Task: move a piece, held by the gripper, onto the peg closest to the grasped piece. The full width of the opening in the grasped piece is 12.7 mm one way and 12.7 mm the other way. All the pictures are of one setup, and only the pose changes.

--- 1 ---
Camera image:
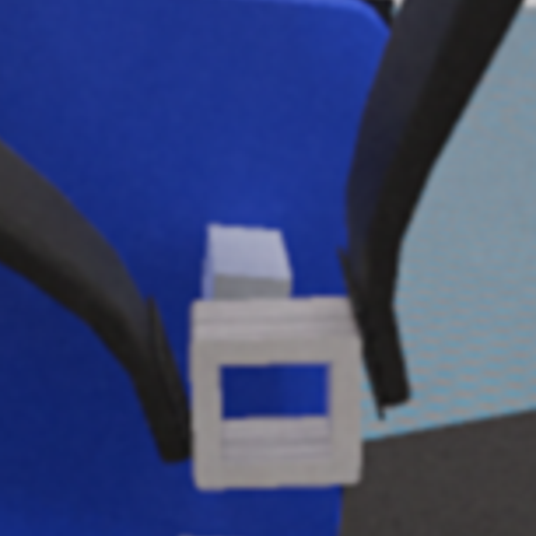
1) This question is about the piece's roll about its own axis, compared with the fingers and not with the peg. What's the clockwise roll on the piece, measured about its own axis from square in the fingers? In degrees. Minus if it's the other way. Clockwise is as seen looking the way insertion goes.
+13

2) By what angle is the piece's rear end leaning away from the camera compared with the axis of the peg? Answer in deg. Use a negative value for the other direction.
+5

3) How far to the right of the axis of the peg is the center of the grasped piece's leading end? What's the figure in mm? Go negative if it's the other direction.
+1.5

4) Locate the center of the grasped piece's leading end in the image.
[273, 371]

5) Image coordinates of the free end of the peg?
[249, 312]

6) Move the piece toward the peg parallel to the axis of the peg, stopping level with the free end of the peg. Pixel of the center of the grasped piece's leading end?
[263, 320]

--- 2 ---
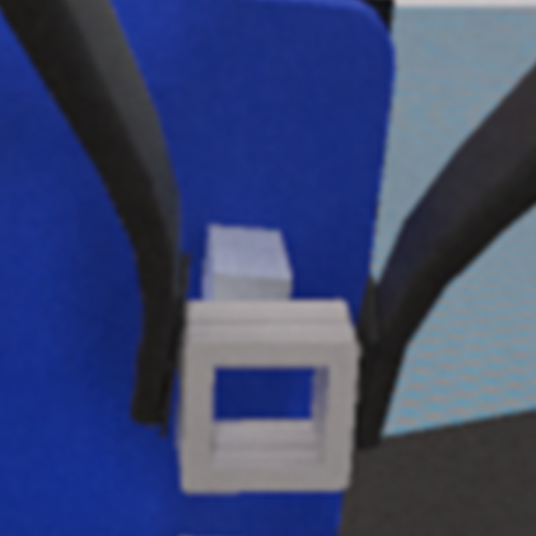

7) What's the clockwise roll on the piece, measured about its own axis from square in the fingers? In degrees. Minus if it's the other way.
-6

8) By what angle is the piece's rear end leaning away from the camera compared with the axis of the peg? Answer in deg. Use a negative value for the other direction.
+7

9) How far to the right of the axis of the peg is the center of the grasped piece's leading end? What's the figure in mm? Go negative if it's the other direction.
0.0

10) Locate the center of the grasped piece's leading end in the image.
[259, 373]

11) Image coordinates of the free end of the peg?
[249, 312]

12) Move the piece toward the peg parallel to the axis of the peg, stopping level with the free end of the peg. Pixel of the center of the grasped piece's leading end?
[249, 310]

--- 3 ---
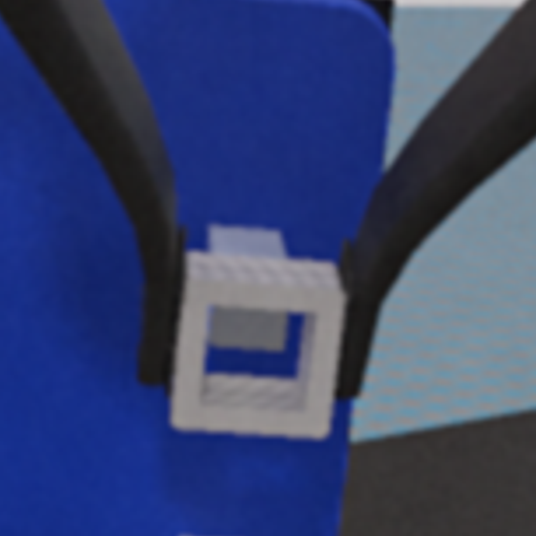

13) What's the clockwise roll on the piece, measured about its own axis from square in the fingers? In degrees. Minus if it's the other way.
0

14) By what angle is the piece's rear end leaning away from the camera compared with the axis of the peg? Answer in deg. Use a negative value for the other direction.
0

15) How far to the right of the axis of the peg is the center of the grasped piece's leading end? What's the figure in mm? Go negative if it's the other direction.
0.0

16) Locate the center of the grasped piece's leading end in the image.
[252, 329]

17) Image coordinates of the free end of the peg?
[249, 312]

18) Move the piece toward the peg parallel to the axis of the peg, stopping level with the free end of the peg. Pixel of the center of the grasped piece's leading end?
[249, 312]

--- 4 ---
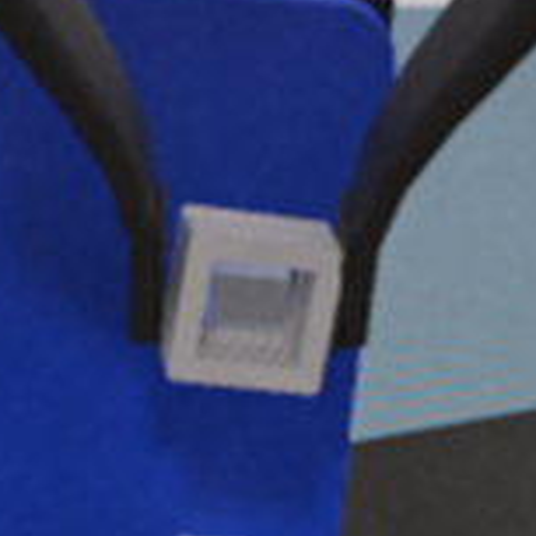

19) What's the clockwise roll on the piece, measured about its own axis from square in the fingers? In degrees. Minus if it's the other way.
+8

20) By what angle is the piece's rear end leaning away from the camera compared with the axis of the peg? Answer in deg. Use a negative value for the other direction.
+3

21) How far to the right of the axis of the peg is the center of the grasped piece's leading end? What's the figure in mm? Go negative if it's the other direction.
-0.1

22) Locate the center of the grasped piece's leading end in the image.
[243, 284]

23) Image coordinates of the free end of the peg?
[249, 312]

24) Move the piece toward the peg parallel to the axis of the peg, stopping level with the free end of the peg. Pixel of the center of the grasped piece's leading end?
[242, 278]

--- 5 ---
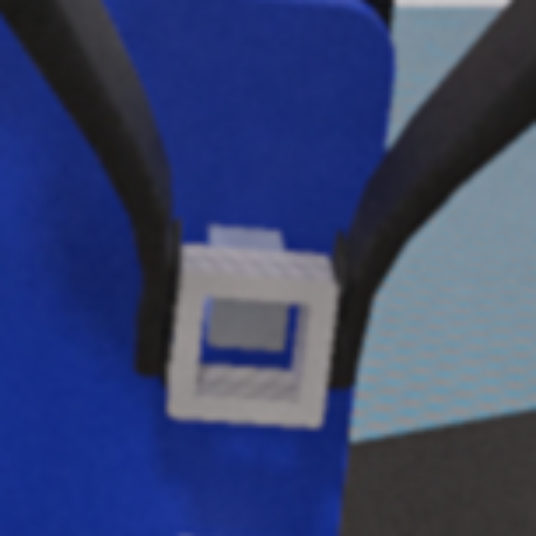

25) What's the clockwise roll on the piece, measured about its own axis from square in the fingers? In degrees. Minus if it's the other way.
0

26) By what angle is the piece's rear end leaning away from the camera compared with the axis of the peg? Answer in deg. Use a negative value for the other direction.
0

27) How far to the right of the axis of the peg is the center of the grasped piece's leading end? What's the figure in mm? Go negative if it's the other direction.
-0.4

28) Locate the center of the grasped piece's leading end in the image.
[247, 320]

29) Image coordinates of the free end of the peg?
[249, 312]

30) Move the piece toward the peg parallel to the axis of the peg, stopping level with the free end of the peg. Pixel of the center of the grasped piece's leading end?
[246, 313]
